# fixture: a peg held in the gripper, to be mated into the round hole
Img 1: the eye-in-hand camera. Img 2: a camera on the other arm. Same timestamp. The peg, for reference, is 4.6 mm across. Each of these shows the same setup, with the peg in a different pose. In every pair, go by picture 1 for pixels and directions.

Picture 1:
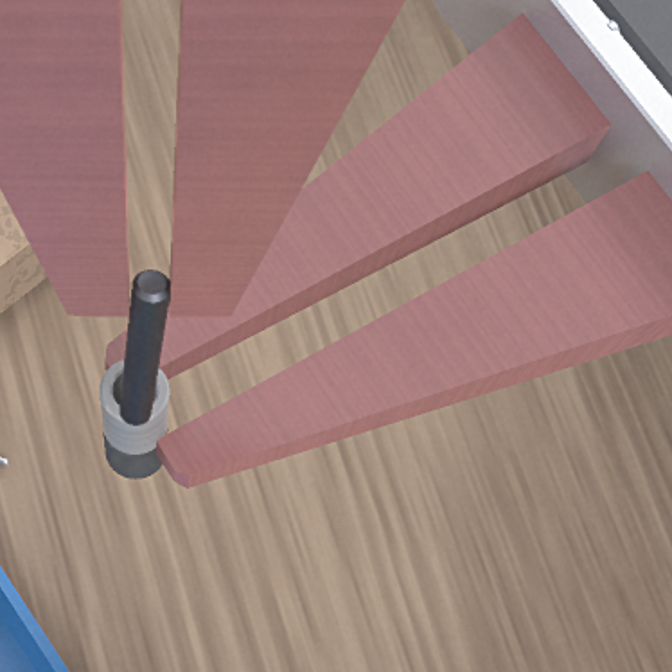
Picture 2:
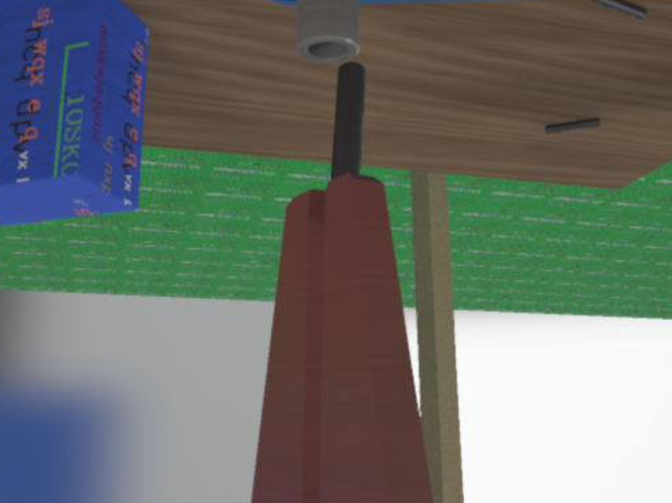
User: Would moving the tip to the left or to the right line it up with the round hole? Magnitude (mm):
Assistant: 0.0 mm
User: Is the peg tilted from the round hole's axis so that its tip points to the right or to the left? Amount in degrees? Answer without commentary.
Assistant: 5° left
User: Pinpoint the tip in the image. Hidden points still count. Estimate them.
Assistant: [135, 413]

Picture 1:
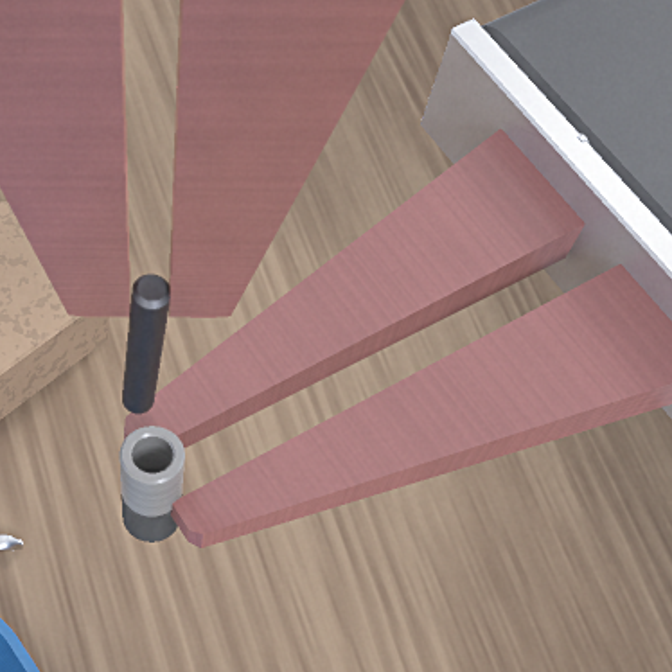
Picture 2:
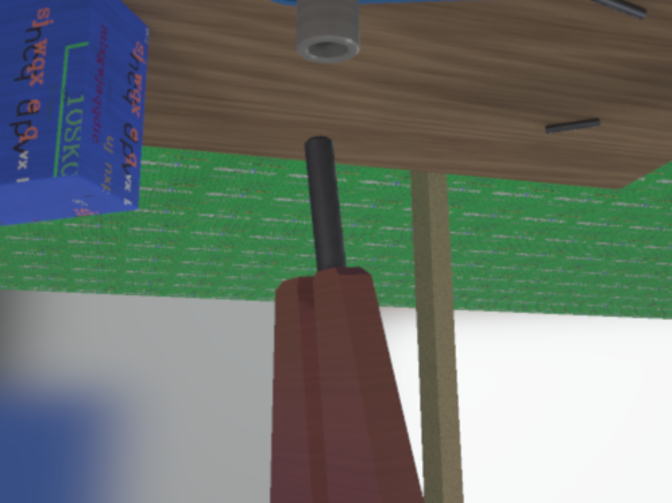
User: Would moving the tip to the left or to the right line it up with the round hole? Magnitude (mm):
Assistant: 2.2 mm right
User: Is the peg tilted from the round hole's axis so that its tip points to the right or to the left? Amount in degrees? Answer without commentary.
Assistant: 4° left
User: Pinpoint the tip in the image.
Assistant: [137, 401]

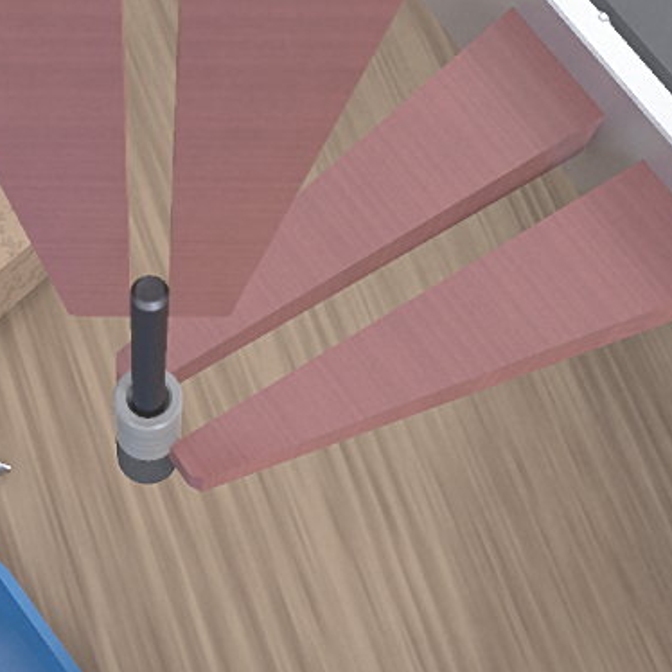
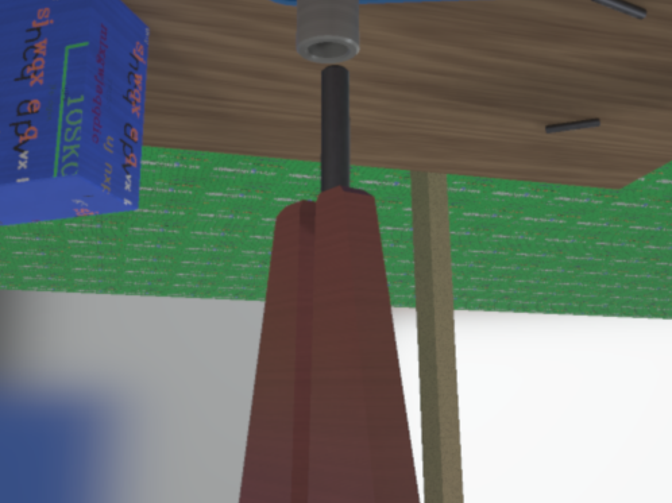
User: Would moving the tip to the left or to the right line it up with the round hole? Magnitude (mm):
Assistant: 0.0 mm
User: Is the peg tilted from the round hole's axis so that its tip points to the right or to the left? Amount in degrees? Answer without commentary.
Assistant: 0°
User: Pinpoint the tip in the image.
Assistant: [148, 397]
